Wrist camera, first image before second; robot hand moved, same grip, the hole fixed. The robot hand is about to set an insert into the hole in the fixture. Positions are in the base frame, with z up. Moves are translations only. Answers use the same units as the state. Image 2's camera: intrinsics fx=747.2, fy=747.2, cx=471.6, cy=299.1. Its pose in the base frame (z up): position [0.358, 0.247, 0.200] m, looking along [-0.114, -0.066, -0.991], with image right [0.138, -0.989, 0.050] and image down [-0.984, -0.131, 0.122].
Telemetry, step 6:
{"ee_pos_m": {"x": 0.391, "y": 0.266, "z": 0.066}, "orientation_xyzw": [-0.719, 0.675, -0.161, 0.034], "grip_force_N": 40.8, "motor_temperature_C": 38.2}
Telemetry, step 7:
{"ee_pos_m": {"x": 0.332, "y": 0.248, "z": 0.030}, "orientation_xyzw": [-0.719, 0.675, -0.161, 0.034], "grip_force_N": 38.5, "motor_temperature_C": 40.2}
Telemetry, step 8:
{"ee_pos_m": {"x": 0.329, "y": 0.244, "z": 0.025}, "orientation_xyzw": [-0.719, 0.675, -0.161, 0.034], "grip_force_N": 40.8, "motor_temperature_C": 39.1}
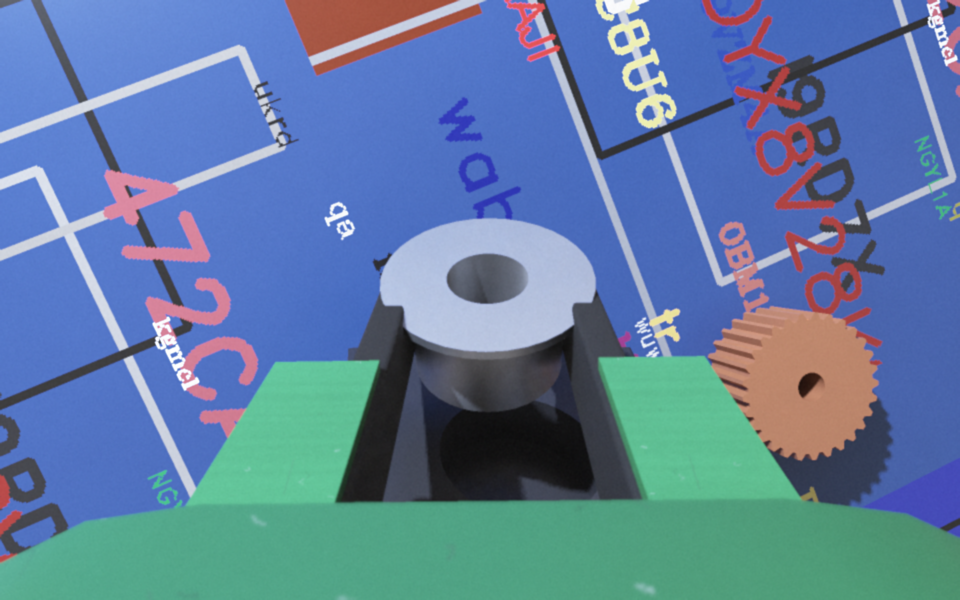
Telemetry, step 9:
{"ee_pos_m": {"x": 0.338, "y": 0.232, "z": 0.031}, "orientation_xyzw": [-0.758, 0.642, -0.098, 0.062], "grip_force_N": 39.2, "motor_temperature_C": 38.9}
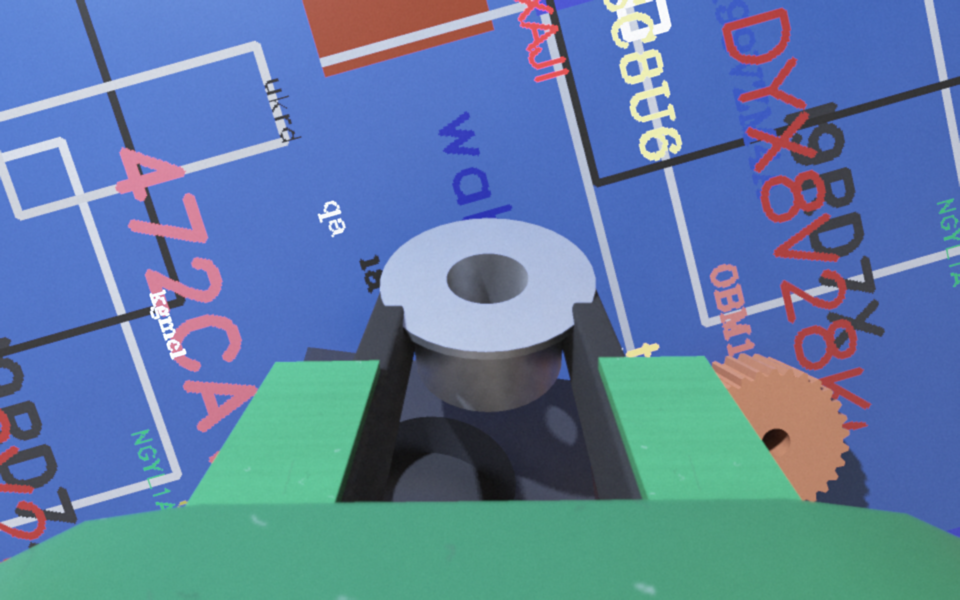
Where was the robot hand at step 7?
{"x": 0.332, "y": 0.248, "z": 0.030}
